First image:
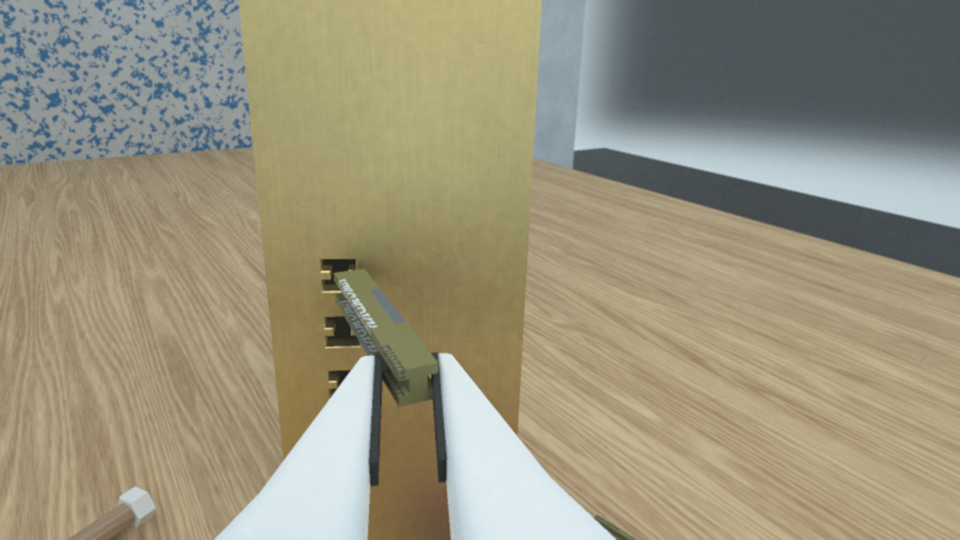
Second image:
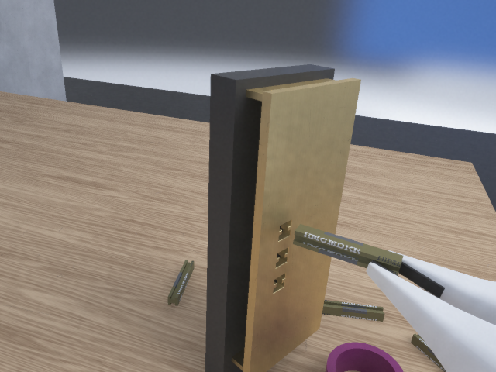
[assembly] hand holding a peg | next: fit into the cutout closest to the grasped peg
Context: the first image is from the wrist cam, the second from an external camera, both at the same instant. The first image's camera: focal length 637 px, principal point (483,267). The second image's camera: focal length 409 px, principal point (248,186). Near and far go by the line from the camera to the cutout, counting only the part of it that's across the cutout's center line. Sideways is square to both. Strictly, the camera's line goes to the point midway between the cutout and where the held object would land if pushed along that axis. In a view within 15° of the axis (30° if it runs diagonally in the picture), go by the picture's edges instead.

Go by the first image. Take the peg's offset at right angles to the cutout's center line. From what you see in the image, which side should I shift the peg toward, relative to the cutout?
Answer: The left
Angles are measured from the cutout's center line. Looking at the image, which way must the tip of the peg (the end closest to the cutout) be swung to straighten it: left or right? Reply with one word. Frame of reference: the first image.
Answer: right
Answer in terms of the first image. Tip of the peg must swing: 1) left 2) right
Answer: 2
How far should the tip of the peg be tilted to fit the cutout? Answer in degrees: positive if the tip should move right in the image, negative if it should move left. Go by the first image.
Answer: +18.5°
